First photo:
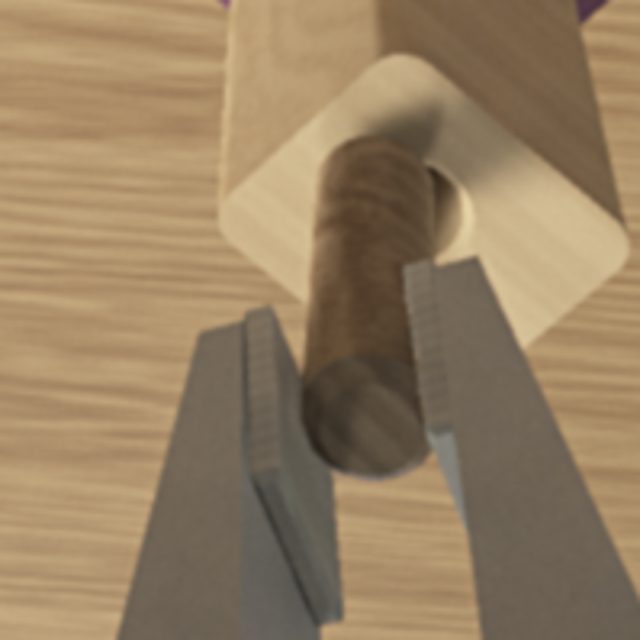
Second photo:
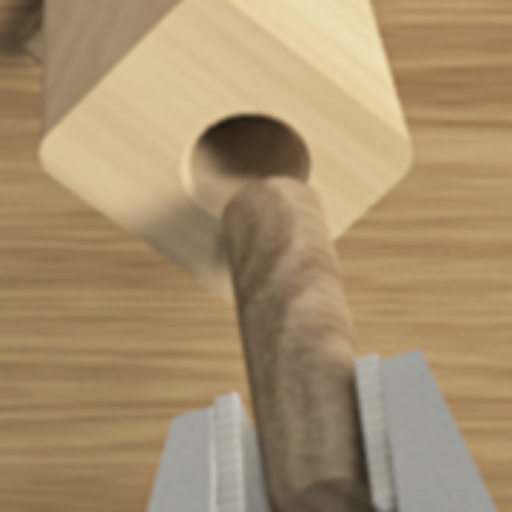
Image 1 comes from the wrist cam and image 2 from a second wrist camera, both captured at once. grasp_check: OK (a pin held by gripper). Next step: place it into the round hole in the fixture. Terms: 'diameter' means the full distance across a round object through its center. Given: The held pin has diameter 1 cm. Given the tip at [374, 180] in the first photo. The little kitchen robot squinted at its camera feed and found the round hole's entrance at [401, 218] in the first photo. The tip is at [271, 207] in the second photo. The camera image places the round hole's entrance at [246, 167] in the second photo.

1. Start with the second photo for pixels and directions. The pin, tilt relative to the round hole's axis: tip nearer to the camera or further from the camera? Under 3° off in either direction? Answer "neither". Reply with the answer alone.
nearer
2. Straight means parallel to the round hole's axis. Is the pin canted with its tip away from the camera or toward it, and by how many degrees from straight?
Tip toward the camera, 7°
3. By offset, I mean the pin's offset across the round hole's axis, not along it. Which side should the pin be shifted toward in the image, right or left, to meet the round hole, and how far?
Left, 1.8 mm
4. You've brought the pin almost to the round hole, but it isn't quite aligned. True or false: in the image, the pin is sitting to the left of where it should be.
False
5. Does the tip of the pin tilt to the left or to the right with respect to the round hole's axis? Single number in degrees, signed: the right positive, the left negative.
-2
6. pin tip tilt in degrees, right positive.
-2
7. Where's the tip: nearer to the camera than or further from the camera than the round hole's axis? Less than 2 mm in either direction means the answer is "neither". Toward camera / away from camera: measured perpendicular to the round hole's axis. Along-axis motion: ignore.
further
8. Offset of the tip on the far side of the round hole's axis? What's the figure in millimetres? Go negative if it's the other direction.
+4.5
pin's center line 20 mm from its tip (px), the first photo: [372, 318]
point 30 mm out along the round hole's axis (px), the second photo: [279, 395]
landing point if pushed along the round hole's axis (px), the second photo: [270, 203]
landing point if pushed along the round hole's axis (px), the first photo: [374, 176]
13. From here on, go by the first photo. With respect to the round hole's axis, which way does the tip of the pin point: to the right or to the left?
right
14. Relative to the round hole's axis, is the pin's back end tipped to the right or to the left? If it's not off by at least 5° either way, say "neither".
neither
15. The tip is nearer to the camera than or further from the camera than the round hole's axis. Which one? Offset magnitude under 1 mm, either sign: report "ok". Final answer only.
nearer
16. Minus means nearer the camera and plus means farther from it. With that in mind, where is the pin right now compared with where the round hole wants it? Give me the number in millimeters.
-4.3 mm
